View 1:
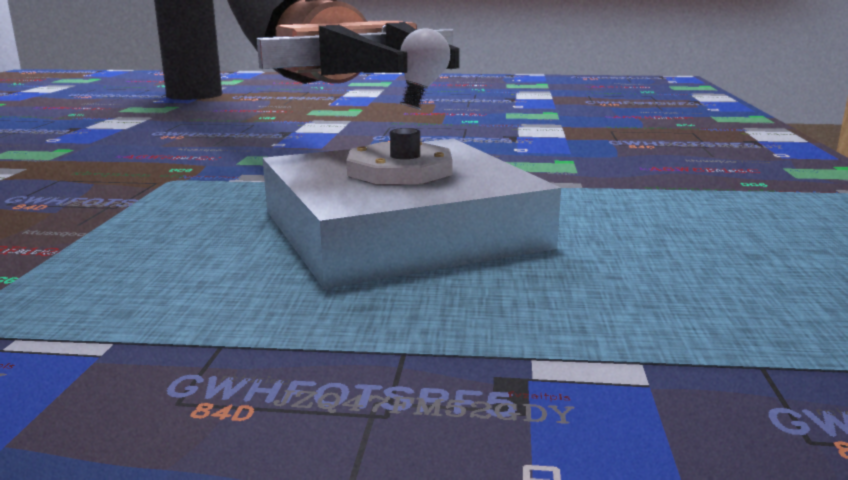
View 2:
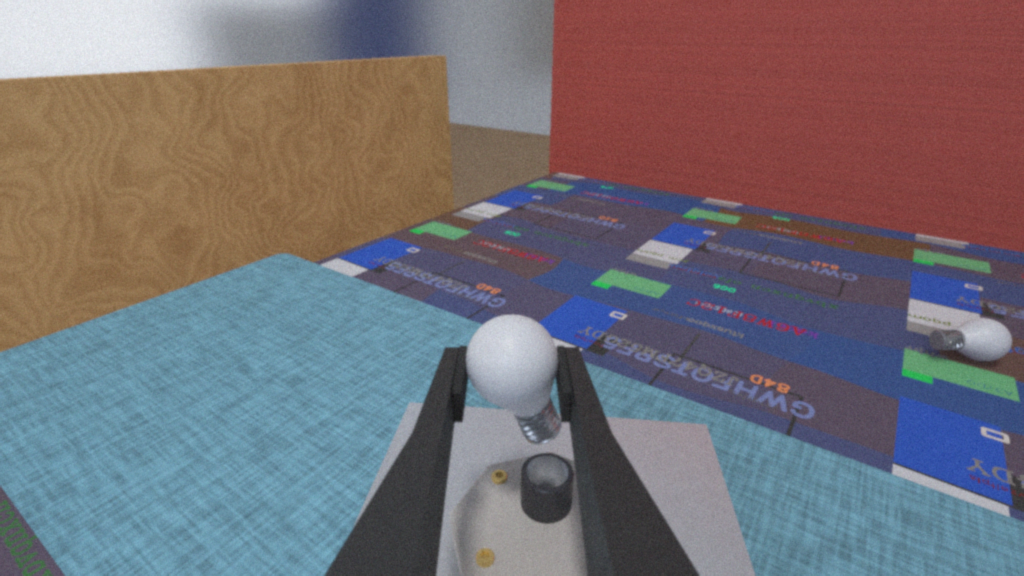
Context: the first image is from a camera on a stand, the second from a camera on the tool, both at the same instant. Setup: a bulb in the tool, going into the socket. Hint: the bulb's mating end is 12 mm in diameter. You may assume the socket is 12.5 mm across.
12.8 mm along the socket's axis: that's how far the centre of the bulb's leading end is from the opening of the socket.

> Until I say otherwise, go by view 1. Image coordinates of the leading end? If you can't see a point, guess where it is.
(410, 106)
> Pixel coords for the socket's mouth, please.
(405, 131)
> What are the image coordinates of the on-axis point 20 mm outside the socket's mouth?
(404, 91)
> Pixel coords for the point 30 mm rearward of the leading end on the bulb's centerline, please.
(427, 48)
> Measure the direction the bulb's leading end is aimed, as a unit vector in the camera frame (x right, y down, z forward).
[-0.28, 0.95, 0.15]
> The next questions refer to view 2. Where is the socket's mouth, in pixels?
(547, 471)
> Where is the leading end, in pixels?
(543, 430)
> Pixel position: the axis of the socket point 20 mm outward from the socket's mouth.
(549, 419)
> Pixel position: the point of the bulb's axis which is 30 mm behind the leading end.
(507, 351)
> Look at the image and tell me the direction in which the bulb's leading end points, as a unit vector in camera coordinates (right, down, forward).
[0.34, 0.83, 0.44]
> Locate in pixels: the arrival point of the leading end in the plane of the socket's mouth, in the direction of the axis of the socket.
(542, 462)
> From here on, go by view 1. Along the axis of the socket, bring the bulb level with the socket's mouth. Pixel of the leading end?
(410, 131)
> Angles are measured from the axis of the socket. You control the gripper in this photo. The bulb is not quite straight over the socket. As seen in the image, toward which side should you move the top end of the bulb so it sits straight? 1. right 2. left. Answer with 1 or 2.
2
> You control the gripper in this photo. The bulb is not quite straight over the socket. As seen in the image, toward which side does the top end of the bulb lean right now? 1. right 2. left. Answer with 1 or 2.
1
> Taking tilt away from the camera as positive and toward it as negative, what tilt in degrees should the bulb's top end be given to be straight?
-11°
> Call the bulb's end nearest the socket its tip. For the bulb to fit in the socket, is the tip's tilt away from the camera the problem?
No
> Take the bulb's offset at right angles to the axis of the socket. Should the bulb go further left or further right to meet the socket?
left
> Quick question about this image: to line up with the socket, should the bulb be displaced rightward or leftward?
It should be displaced leftward.
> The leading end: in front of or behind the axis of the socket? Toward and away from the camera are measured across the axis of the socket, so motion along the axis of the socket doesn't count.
in front
